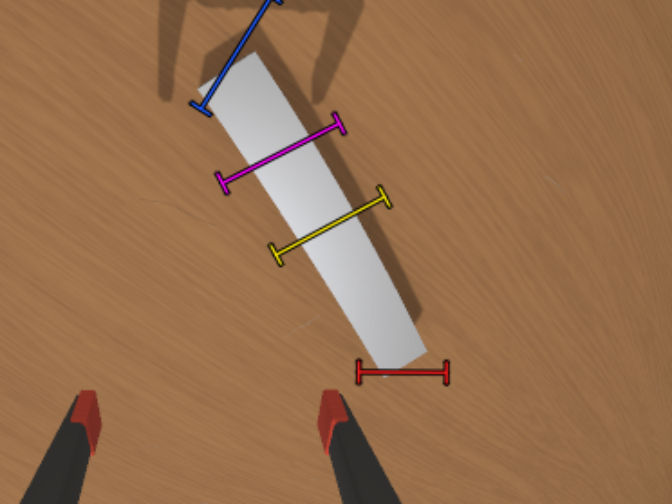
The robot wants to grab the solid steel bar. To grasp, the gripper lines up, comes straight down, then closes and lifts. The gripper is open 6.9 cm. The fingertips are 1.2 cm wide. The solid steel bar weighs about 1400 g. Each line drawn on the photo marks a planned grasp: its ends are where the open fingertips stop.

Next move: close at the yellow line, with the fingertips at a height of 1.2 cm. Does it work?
Yes.
